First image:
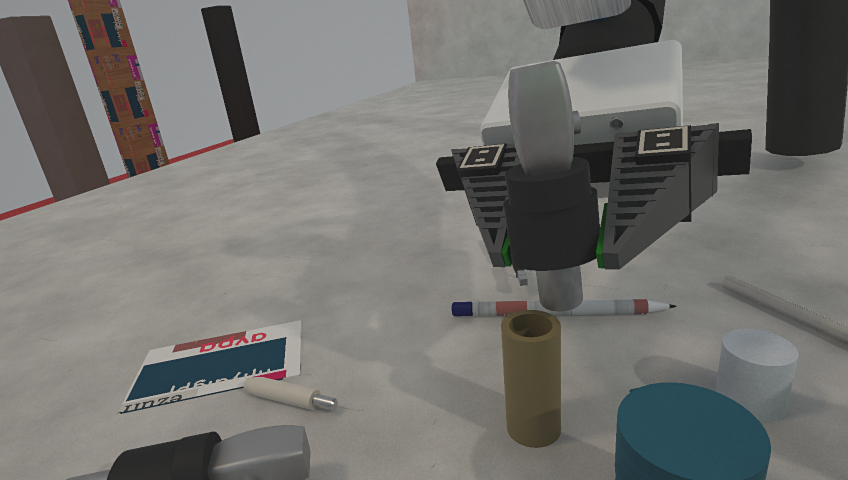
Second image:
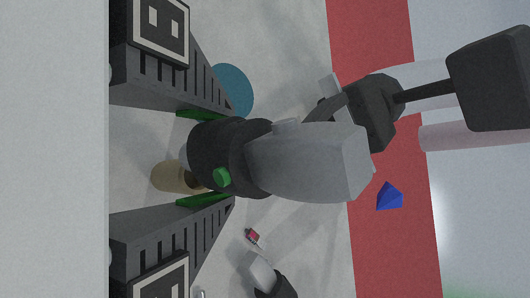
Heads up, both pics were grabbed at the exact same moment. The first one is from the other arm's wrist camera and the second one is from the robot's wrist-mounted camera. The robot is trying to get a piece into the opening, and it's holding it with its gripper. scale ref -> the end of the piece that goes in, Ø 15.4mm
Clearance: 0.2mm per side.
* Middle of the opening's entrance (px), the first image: [530, 325]
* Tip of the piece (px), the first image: [561, 300]
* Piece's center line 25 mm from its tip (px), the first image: [554, 238]
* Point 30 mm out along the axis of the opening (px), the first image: [528, 251]
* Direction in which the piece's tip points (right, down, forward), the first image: [0.20, 0.91, 0.36]
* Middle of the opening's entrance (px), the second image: [198, 175]
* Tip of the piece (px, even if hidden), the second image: [193, 155]
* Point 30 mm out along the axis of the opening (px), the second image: [229, 174]
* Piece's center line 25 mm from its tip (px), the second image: [220, 156]
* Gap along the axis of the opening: 8.3 mm
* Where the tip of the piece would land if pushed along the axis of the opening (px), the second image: [186, 157]
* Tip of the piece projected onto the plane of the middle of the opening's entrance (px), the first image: [561, 320]
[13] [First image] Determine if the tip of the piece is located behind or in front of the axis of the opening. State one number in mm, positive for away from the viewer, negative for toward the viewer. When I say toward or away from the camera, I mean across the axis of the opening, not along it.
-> 3.7
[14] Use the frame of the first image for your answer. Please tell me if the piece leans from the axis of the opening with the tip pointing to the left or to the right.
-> Right
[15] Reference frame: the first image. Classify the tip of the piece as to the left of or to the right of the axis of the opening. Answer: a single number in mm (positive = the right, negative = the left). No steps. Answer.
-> 11.1
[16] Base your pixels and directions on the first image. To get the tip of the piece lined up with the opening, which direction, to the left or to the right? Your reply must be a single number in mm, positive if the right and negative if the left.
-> -11.1
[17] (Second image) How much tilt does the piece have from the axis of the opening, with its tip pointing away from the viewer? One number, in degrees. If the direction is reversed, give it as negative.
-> -1.2
